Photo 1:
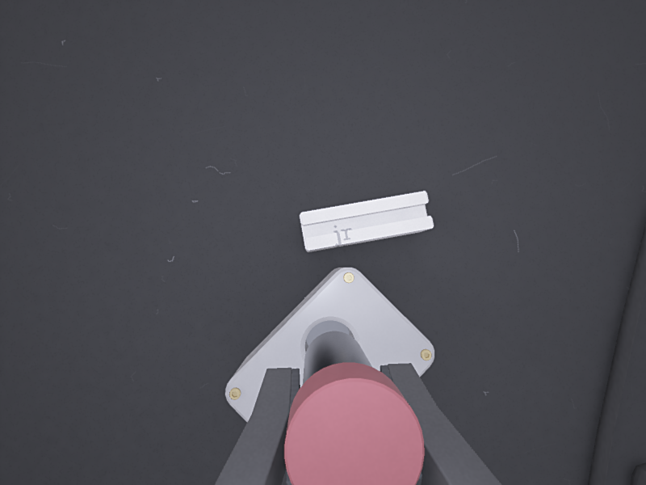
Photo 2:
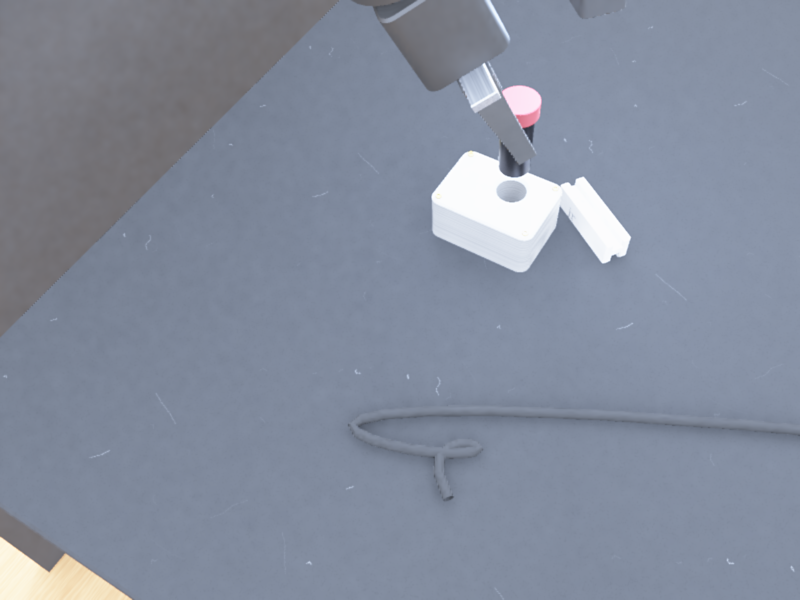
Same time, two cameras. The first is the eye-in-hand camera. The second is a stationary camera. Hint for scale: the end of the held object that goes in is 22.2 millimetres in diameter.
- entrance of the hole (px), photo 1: [330, 347]
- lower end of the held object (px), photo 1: [334, 361]
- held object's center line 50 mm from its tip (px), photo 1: [349, 426]
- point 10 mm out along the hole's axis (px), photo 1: [332, 352]
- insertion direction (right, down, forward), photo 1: [-0.04, 0.08, 1.00]
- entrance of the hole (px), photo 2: [511, 189]
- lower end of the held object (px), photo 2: [514, 166]
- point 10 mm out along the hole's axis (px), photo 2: [512, 179]
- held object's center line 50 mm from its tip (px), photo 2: [518, 111]
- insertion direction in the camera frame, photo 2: [0.04, 0.57, 0.82]
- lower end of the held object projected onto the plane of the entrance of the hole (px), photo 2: [511, 189]
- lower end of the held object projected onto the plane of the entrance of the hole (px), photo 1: [330, 347]
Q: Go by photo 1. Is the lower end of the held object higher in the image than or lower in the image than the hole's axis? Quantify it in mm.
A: 0 mm
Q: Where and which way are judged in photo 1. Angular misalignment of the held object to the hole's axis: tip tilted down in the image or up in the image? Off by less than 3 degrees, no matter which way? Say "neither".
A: neither
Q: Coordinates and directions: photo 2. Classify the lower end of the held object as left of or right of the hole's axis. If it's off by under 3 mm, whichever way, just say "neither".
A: neither
